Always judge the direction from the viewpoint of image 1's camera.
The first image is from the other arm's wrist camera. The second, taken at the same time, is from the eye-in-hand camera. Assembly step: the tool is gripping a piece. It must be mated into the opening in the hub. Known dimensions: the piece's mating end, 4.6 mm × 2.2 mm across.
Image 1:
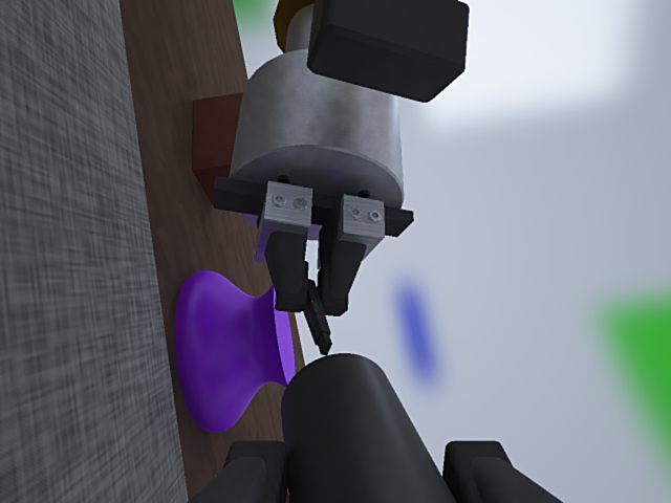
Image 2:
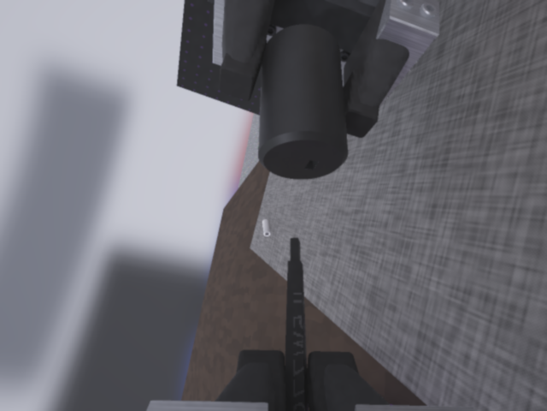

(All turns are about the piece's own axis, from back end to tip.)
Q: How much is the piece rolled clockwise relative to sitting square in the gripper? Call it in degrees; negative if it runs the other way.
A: 12
